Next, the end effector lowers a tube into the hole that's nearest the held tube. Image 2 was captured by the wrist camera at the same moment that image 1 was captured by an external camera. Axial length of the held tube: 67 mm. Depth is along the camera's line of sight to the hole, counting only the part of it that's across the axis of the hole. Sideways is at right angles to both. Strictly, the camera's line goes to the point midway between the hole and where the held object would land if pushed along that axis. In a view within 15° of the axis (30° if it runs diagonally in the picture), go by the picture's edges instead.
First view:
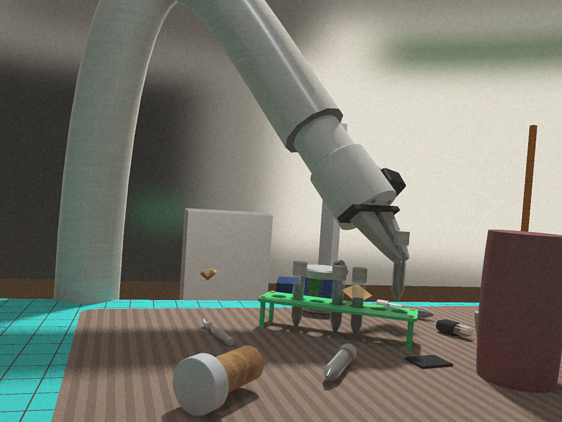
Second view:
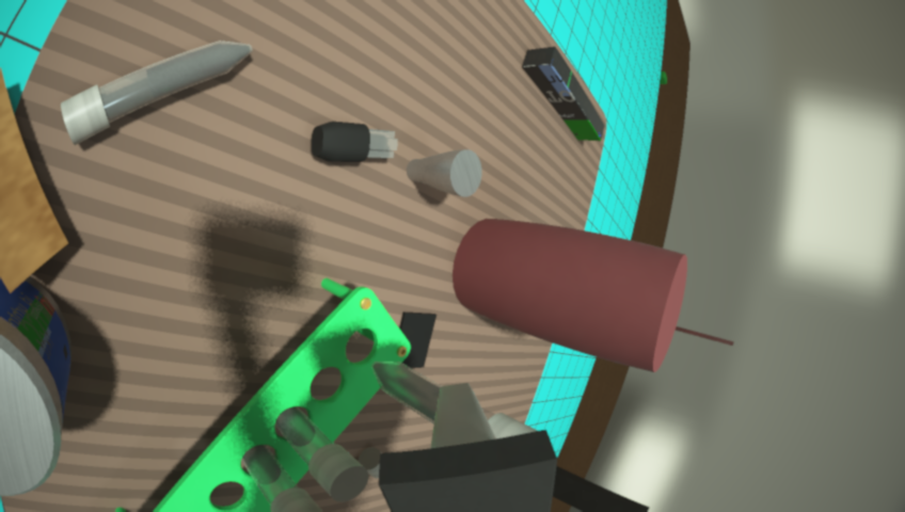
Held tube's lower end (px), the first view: [396, 301]
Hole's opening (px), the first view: [399, 311]
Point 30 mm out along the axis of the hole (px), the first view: [401, 280]
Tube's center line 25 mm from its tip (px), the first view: [398, 275]
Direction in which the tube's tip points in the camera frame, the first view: [-0.07, 1.00, 0.04]
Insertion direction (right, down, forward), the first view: [-0.07, 1.00, 0.04]
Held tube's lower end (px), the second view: [374, 365]
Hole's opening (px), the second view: [363, 347]
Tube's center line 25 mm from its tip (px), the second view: [420, 394]
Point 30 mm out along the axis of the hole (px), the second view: [414, 379]
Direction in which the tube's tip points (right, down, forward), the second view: [-0.73, -0.19, 0.66]
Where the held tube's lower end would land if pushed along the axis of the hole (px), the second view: [359, 355]
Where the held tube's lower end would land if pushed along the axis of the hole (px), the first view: [396, 311]
